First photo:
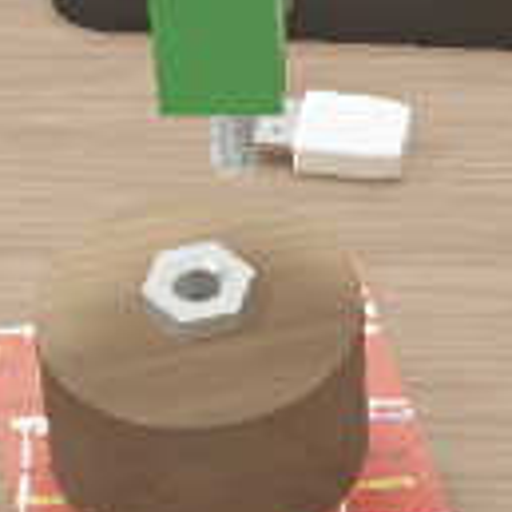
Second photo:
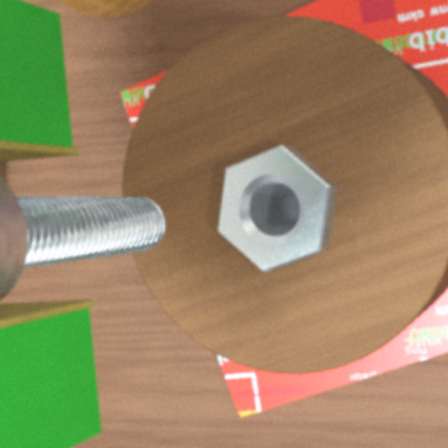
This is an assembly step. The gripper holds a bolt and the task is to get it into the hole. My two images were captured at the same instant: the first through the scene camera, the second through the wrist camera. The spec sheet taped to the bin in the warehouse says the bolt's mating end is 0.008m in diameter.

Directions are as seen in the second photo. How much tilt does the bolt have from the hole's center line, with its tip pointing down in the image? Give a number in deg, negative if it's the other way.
+1

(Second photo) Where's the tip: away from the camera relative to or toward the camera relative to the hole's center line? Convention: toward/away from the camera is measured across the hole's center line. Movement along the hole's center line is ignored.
away

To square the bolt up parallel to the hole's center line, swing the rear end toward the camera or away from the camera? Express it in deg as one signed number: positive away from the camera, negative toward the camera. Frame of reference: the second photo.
0

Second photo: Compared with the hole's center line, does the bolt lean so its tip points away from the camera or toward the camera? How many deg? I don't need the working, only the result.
0°
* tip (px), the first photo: (234, 161)
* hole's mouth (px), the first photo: (197, 280)
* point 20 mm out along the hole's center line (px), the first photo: (191, 203)
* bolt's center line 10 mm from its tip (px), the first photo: (231, 122)
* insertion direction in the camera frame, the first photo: [0.04, 0.81, 0.59]
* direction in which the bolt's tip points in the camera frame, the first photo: [0.04, 0.80, 0.60]
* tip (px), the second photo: (141, 224)
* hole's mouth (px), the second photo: (271, 209)
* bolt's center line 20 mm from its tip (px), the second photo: (59, 229)
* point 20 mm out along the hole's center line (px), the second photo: (226, 214)
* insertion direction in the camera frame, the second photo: [0.26, -0.14, 0.95]
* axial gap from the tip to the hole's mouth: 30.3 mm
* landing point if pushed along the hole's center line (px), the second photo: (225, 214)
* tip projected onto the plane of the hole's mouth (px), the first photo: (243, 279)
